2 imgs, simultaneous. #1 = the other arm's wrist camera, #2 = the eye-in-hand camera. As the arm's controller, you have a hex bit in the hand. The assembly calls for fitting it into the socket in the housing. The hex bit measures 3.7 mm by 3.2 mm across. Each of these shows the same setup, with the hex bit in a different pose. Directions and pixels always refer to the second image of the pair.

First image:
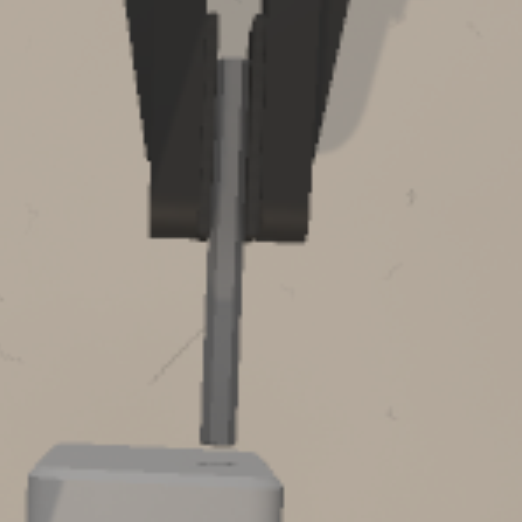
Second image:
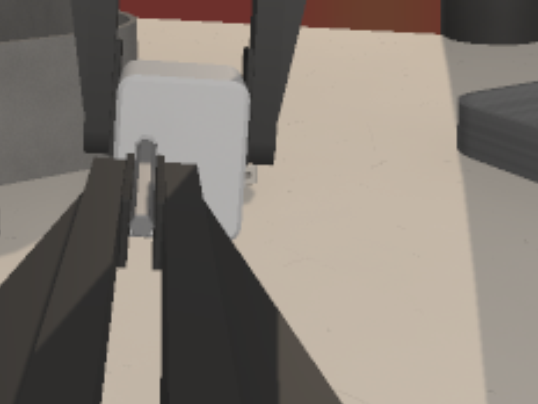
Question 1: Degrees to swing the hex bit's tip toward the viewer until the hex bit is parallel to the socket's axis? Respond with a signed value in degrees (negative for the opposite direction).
0.0
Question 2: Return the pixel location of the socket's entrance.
(146, 145)
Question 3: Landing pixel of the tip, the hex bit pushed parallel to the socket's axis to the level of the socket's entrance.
(146, 145)

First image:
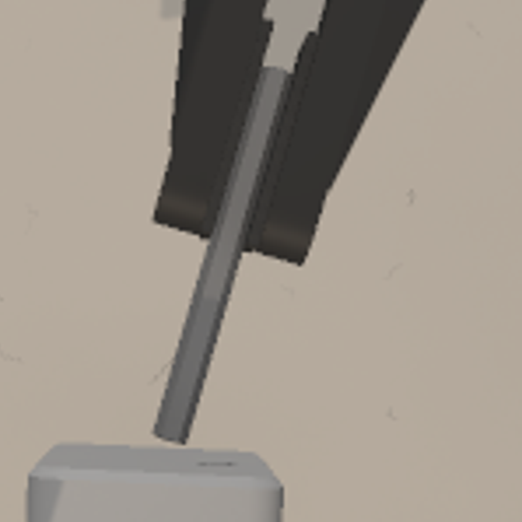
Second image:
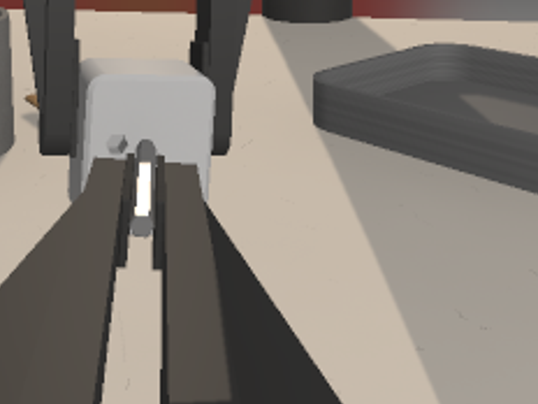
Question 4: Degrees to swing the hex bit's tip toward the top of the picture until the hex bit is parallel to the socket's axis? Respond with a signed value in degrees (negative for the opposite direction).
1.0
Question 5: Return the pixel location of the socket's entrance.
(116, 144)
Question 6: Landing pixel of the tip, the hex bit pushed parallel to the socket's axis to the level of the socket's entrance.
(143, 144)

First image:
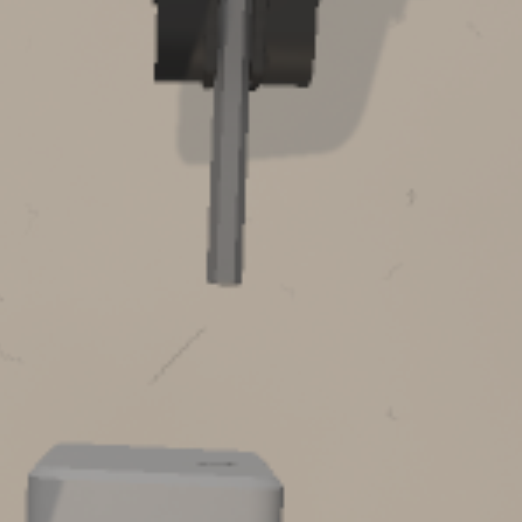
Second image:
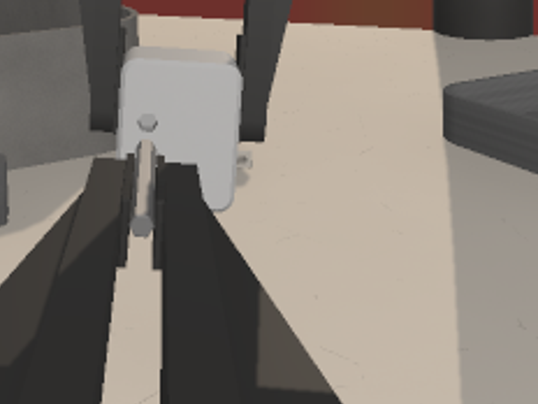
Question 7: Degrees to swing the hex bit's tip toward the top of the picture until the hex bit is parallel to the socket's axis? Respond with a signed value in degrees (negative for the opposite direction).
0.0
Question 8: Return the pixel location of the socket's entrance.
(147, 122)
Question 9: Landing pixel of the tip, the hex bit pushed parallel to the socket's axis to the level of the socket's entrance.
(147, 122)
